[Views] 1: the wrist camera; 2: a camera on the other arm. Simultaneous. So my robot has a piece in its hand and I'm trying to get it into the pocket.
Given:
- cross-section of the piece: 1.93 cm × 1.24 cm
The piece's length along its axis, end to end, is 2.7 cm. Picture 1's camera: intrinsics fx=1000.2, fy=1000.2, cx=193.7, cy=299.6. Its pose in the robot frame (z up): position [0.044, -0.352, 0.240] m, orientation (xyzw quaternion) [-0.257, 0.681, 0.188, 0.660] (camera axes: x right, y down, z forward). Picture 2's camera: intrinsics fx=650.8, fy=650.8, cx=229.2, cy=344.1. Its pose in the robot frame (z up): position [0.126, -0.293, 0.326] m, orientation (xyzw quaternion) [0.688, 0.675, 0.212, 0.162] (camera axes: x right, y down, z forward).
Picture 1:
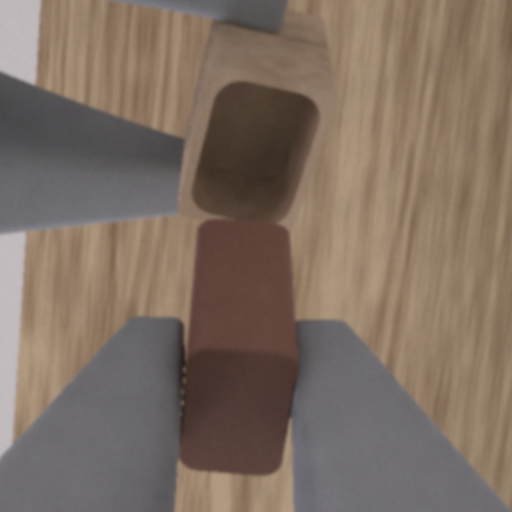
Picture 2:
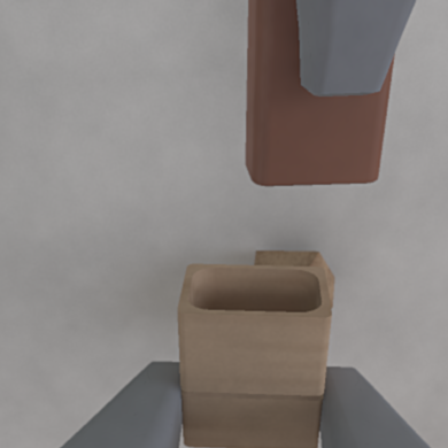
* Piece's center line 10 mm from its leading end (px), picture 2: (314, 105)
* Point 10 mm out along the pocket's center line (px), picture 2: (256, 234)
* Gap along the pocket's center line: 20.7 mm
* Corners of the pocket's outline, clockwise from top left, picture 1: (220, 75), (327, 99), (284, 230), (186, 208)
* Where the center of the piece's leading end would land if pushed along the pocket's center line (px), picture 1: (239, 201)
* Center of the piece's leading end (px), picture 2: (309, 172)
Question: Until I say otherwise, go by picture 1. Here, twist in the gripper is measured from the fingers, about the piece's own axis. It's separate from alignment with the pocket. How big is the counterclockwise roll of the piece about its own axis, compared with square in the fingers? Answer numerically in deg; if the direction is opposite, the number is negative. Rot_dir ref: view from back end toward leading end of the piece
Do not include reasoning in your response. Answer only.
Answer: -5
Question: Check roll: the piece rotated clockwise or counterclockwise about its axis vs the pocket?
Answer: Counterclockwise
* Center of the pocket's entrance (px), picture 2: (255, 288)
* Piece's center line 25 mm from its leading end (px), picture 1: (236, 405)
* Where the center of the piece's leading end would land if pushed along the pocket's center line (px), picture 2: (301, 290)
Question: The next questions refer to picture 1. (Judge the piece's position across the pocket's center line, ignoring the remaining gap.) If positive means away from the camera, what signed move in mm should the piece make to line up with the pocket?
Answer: -7.7 mm
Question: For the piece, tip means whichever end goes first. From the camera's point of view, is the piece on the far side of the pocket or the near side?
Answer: The far side
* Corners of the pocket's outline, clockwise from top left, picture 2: (194, 266), (317, 270), (323, 313), (185, 309)
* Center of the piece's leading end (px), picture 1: (238, 280)
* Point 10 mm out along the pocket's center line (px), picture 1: (254, 190)
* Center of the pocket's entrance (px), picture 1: (253, 156)
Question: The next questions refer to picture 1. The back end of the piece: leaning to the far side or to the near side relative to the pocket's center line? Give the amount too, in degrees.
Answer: 0 deg
